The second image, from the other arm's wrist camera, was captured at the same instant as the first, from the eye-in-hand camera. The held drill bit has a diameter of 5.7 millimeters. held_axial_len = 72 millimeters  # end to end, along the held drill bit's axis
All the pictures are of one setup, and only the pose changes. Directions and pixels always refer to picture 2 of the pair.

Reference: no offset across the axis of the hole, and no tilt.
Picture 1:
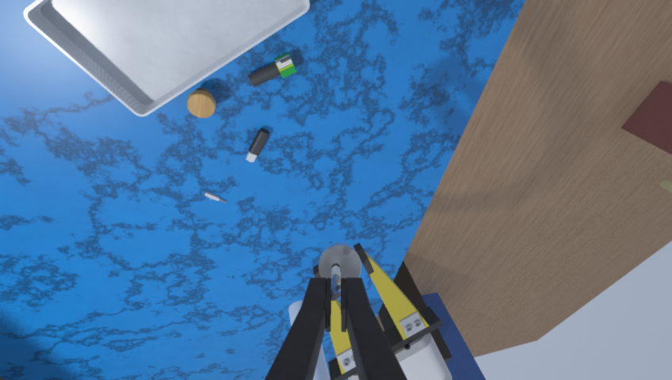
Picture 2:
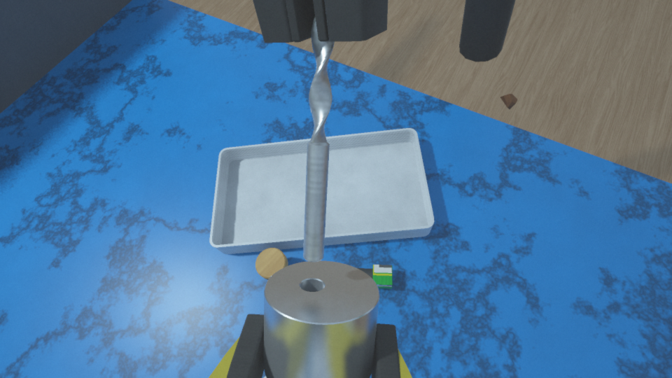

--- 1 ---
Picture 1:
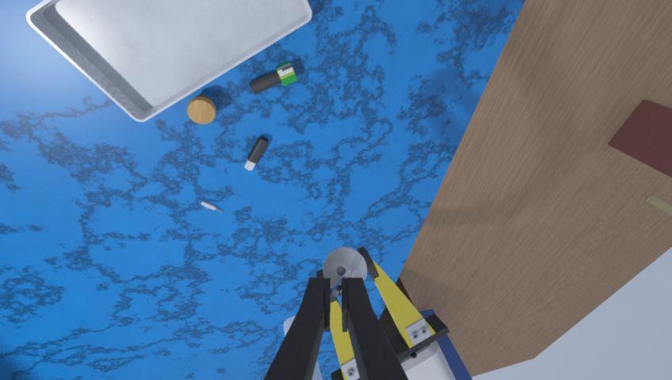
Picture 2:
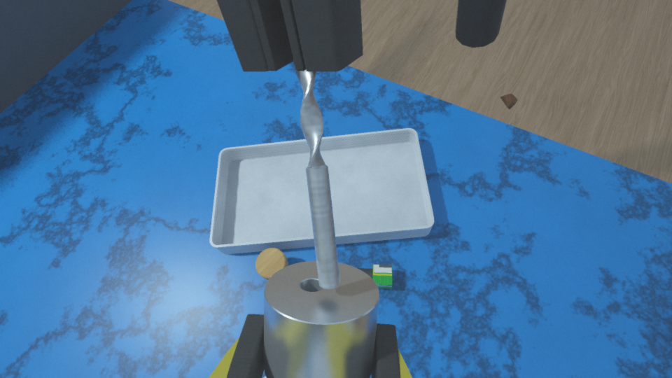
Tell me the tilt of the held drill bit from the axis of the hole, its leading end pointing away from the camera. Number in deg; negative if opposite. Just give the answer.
-5.1

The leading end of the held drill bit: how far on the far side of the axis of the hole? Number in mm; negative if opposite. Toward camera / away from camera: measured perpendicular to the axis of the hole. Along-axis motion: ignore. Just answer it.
-5

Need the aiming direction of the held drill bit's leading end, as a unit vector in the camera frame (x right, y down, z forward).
[0.10, 0.98, 0.17]

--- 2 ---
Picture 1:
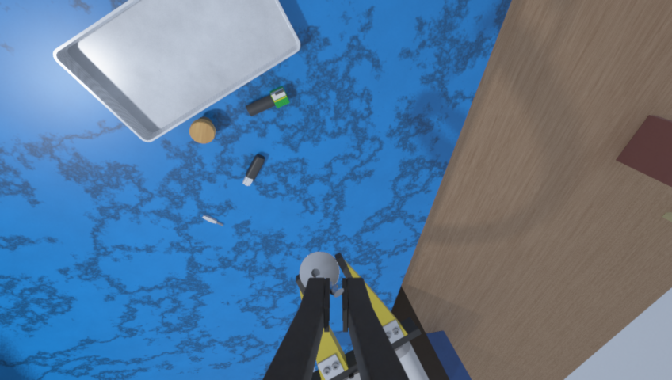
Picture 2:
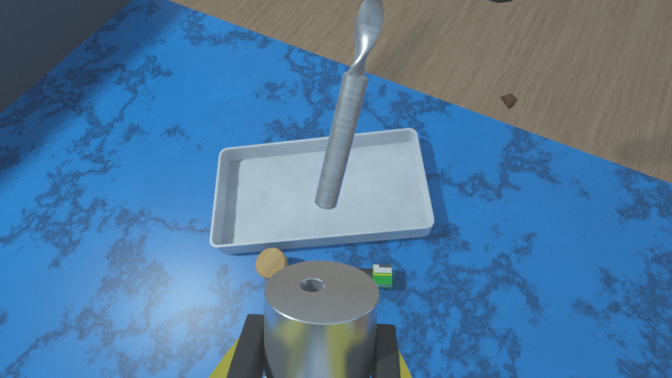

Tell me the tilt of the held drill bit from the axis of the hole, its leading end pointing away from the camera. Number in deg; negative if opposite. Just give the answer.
6.4

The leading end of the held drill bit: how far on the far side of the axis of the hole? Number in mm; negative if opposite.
-5

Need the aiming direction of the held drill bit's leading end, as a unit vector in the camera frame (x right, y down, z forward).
[-0.23, 0.91, 0.35]

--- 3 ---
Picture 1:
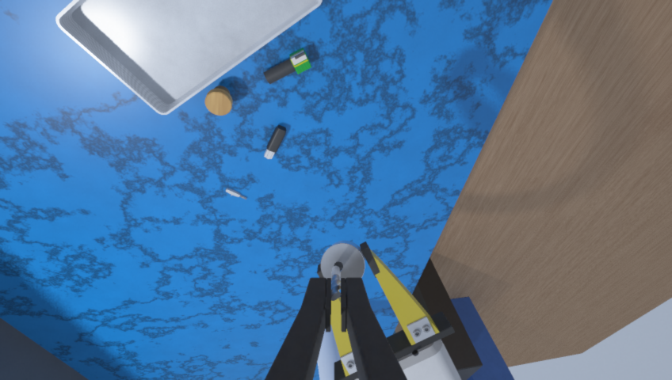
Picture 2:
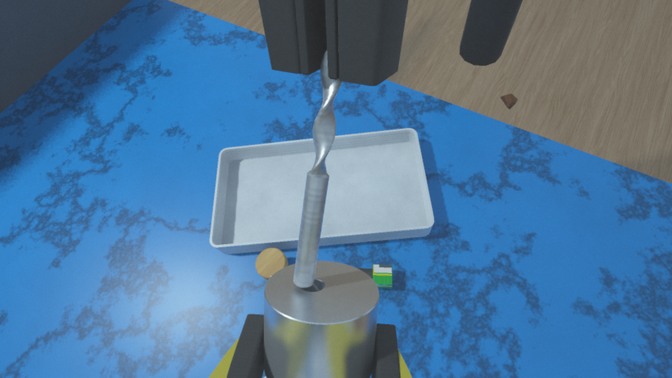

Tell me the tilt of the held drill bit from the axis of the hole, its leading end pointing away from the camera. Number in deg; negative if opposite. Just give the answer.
3.0

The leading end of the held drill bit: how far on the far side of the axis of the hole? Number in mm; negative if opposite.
-1

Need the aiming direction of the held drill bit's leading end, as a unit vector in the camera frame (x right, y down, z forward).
[-0.15, 0.94, 0.30]

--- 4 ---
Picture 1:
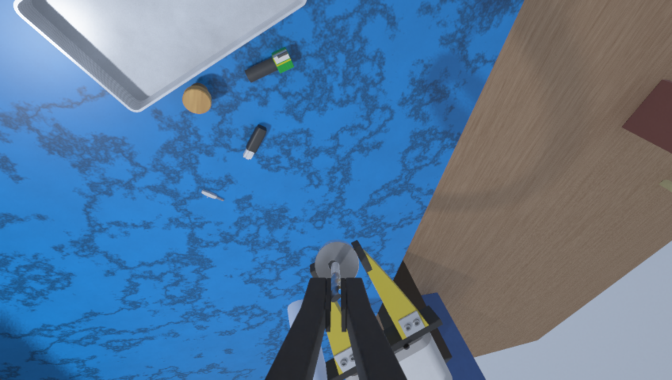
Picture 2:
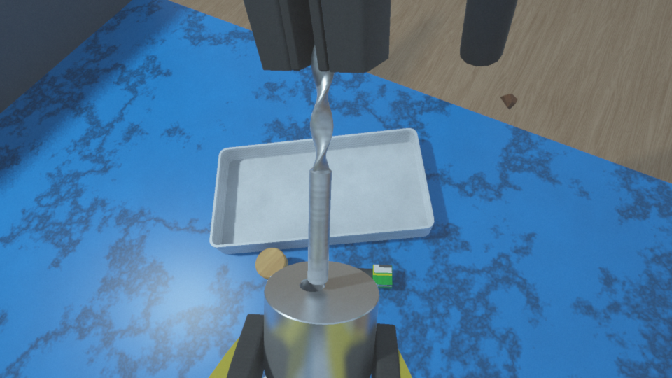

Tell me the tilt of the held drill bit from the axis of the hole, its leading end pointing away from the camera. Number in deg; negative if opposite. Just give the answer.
2.6

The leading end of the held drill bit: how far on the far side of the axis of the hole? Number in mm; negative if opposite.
-1

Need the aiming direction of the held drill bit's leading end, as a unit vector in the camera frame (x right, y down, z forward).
[-0.04, 0.95, 0.30]

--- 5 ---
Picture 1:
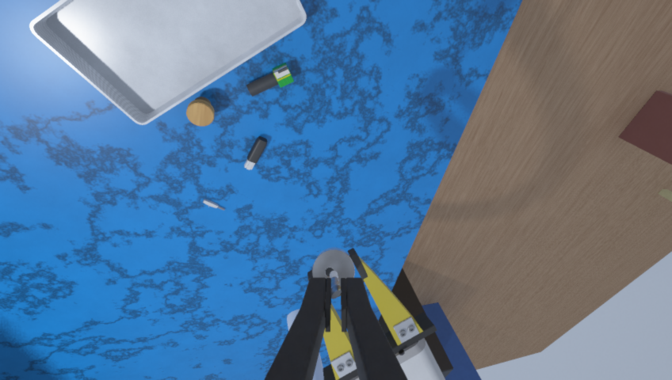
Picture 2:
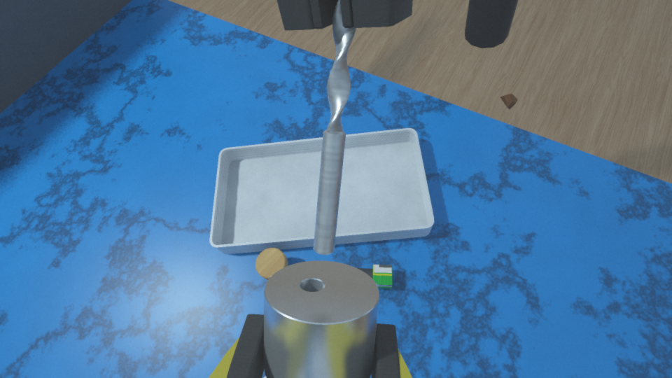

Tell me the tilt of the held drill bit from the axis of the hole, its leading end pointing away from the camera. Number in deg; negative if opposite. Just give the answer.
-0.6

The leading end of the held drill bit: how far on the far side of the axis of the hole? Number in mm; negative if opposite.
-2

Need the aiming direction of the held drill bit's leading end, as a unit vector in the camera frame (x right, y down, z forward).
[-0.10, 0.96, 0.24]
